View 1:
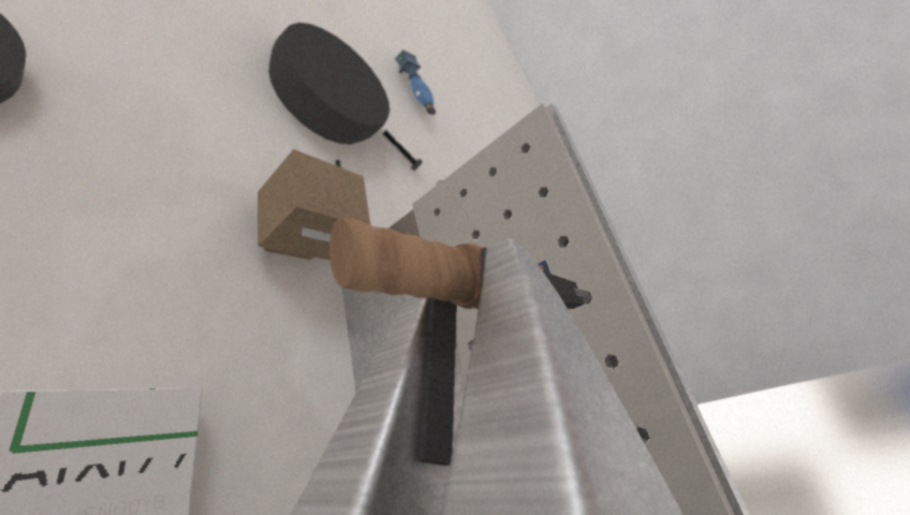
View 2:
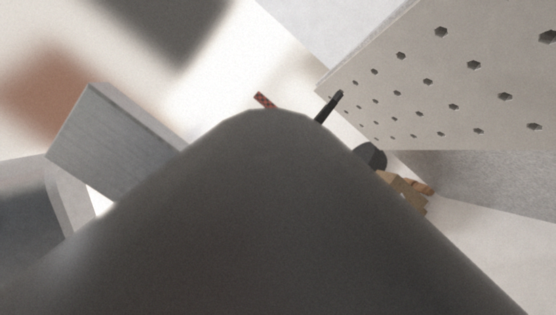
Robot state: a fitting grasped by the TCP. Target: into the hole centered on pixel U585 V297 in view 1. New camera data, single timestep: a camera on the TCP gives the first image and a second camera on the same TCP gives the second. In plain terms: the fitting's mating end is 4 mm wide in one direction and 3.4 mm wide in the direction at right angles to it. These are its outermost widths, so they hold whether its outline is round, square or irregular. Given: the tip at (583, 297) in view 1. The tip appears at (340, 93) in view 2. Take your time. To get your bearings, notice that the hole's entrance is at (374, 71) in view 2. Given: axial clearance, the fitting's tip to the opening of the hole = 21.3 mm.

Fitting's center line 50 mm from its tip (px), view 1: (450, 272)
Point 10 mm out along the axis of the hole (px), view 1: (571, 295)
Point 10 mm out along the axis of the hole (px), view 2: (361, 87)
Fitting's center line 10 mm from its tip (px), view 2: (326, 110)
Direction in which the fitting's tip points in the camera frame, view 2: [0.63, -0.78, 0.07]
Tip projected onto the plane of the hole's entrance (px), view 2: (368, 58)
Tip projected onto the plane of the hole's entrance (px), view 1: (613, 302)
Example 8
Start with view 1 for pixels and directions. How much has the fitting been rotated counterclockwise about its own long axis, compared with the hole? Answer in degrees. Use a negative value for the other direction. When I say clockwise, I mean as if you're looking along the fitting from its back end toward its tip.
0
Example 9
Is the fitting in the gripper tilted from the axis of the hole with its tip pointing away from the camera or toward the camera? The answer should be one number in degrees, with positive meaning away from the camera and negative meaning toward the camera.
0
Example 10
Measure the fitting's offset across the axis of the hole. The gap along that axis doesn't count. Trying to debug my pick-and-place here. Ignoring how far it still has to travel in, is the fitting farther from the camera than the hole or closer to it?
Closer
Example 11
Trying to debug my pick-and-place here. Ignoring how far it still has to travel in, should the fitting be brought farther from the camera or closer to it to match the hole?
Farther
